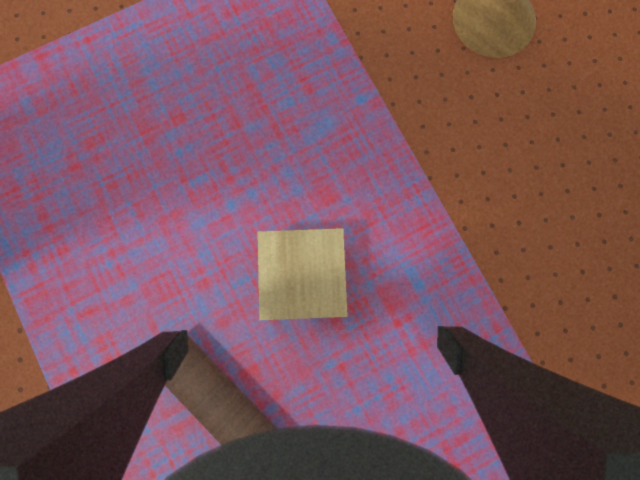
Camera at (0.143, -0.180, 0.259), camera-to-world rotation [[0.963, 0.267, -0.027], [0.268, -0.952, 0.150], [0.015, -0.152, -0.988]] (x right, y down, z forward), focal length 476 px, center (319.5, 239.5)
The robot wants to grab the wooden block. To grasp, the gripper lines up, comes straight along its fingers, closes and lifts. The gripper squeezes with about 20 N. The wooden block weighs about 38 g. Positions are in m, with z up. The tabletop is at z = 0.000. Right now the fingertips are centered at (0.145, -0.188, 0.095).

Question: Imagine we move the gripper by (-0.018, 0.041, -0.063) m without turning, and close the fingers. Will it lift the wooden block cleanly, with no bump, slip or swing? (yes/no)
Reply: yes
